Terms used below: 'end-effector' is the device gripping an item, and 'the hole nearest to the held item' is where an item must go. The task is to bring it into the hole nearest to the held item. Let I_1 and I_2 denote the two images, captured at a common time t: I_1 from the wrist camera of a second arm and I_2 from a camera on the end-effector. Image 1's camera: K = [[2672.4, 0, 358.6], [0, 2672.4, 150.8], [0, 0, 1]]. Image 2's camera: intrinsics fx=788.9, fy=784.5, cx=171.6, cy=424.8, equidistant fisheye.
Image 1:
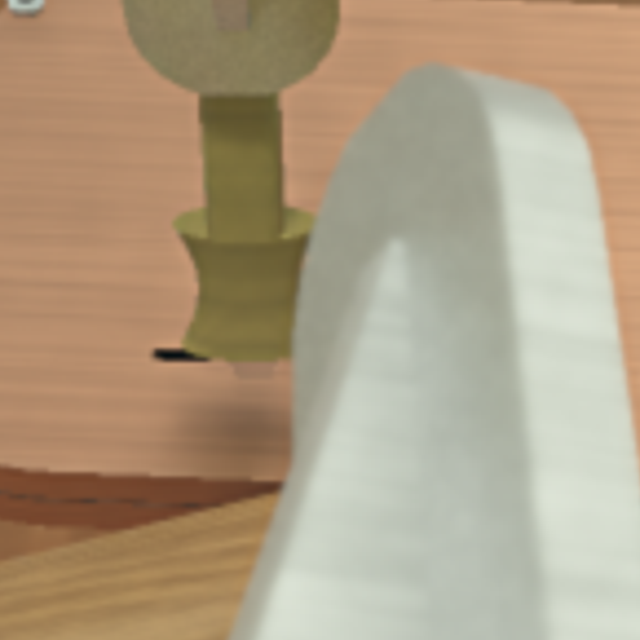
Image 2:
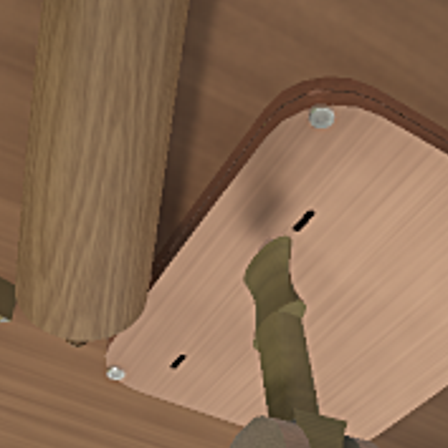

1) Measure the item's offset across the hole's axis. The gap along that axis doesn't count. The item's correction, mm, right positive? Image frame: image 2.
8.1 mm

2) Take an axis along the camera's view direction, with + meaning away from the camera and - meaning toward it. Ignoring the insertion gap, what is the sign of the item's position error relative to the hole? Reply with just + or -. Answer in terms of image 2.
+

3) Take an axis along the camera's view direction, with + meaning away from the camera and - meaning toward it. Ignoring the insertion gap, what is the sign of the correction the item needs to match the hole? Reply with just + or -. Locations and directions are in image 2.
-

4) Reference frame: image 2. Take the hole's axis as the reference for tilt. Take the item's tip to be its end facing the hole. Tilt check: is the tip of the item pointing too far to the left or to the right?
left

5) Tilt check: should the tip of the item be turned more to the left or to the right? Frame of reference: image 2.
right
